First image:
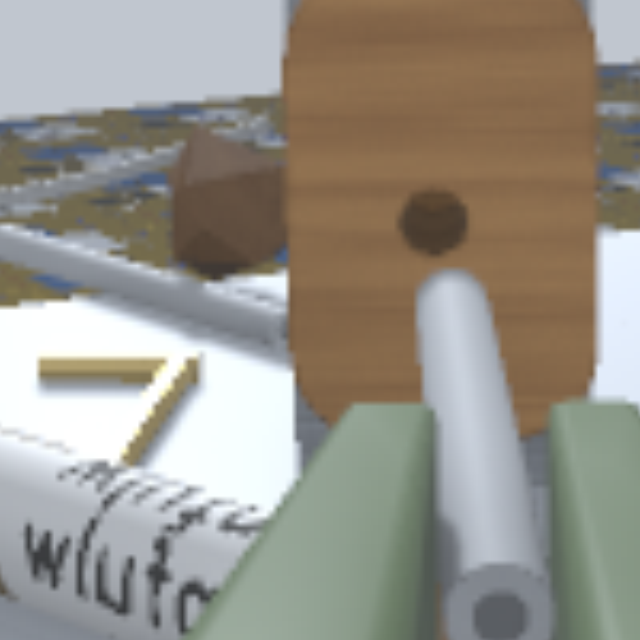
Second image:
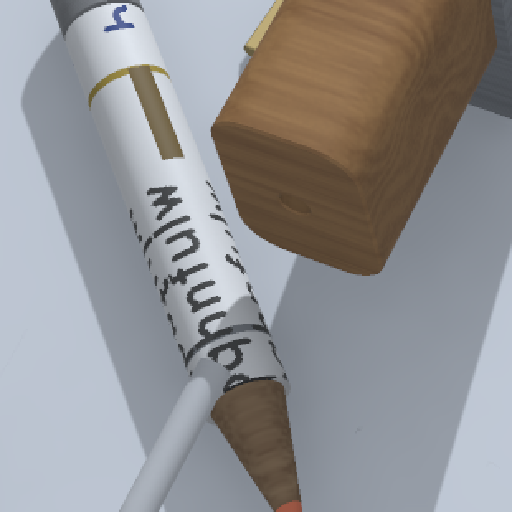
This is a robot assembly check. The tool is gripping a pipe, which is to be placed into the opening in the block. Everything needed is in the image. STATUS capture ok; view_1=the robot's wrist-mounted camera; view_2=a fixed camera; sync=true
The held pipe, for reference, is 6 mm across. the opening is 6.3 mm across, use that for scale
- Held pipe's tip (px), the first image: x=451, y=304
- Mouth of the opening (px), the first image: x=433, y=223
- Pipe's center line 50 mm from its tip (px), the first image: x=475, y=453
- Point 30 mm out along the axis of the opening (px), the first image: x=434, y=292
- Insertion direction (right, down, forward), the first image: [0.01, -0.22, 0.98]
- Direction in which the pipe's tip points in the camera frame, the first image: [-0.01, -0.19, 0.98]
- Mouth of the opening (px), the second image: x=294, y=205
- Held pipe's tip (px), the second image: x=214, y=367
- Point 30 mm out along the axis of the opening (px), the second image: x=218, y=344
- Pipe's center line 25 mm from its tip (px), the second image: x=149, y=490
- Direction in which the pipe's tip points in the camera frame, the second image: [0.35, -0.78, 0.52]
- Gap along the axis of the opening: 34.3 mm
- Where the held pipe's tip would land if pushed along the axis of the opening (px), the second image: x=301, y=207
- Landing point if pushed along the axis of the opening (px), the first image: x=448, y=223
